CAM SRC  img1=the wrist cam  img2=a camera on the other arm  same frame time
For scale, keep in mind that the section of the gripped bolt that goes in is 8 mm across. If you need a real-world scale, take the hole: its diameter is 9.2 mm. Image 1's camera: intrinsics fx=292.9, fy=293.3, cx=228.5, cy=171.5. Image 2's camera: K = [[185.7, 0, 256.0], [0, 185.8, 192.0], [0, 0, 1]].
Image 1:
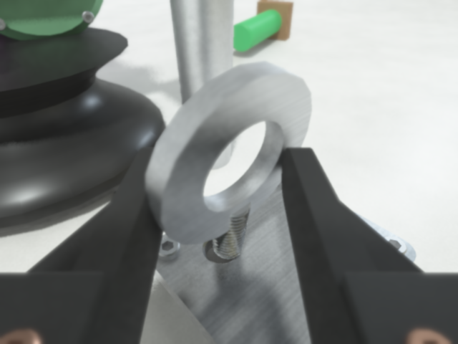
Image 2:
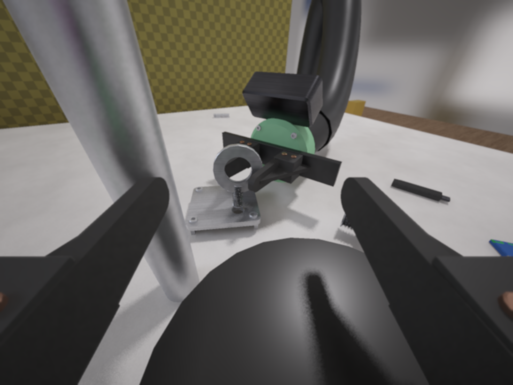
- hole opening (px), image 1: (221,247)
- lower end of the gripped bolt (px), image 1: (227,245)
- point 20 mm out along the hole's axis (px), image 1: (220,190)
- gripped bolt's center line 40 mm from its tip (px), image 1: (242,116)
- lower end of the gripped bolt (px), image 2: (237,205)
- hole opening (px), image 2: (238,209)
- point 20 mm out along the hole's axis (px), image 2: (237,188)
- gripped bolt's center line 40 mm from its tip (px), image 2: (238,155)
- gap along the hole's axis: 2.5 mm
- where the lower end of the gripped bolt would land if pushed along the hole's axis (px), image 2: (237,207)
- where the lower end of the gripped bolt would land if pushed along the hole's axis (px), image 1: (227,251)

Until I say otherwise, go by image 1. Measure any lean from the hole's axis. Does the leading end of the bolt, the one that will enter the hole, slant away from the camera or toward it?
away

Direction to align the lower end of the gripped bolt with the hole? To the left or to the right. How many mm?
left, 1.5 mm

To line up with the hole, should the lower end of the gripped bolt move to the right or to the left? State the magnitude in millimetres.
left, 1.5 mm

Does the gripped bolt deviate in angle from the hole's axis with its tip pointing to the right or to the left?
left

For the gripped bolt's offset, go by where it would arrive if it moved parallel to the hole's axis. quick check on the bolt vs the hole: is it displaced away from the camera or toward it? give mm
toward the camera, 1.4 mm
